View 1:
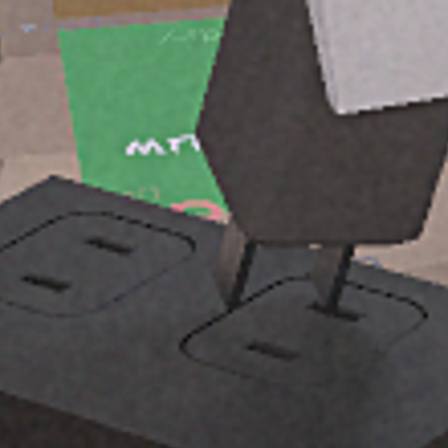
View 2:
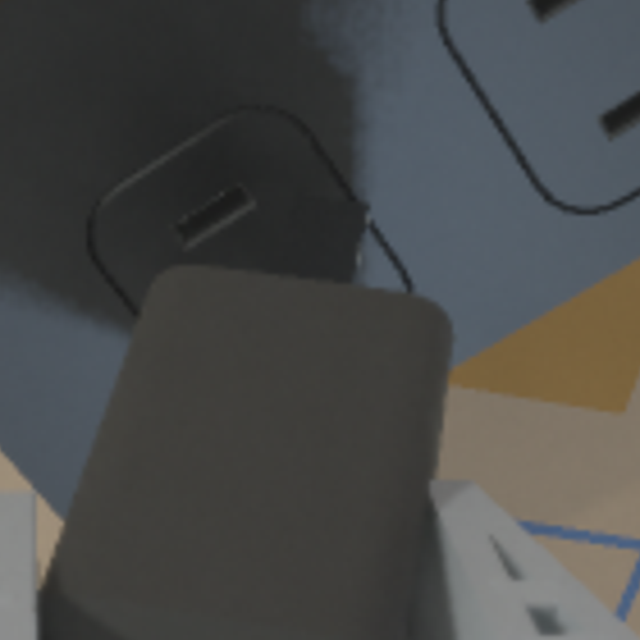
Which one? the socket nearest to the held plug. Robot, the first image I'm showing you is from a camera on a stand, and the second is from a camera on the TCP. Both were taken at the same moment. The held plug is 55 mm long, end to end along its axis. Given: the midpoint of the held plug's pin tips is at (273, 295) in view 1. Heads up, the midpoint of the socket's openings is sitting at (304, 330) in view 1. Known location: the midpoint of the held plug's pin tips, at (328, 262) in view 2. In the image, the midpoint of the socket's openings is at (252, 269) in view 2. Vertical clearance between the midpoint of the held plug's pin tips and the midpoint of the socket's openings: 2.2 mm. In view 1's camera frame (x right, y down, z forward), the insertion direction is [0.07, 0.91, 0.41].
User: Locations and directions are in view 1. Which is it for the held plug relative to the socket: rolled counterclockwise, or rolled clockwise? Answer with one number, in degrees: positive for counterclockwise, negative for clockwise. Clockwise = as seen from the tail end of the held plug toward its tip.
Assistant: -35

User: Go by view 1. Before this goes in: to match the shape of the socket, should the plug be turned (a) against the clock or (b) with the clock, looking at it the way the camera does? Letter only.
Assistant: a
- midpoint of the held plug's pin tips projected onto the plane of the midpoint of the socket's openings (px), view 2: (325, 251)
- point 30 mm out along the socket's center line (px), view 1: (294, 100)
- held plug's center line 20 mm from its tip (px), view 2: (289, 414)
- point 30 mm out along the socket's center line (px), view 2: (291, 450)

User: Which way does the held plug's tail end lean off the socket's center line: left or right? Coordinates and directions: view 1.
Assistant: right
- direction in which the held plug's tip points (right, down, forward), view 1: [-0.19, 0.79, 0.59]
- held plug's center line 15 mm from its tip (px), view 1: (302, 197)
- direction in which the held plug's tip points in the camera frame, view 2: [0.23, -0.66, 0.72]

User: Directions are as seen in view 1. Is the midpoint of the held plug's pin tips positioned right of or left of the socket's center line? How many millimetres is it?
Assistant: 3.5 mm left

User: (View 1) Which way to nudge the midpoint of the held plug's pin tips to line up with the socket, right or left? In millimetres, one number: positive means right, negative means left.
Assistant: 3.5

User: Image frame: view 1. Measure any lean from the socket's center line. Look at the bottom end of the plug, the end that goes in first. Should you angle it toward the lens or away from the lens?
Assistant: toward

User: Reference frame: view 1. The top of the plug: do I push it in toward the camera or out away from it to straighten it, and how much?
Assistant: Out away from the camera, 12 degrees
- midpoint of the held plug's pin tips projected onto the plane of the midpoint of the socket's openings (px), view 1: (274, 311)

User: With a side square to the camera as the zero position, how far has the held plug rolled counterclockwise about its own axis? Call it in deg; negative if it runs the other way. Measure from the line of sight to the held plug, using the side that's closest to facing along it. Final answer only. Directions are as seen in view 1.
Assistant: 27

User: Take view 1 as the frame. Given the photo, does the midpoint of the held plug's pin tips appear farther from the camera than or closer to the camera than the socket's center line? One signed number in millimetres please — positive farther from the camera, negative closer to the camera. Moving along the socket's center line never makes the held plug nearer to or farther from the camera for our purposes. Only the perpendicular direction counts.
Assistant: 5.6

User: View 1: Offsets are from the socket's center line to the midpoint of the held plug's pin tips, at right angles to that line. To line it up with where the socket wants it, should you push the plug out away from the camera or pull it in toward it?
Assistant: Pull in

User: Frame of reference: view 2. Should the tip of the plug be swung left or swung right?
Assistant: It should be swung left.

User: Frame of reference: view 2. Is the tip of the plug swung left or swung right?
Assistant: It's swung right.
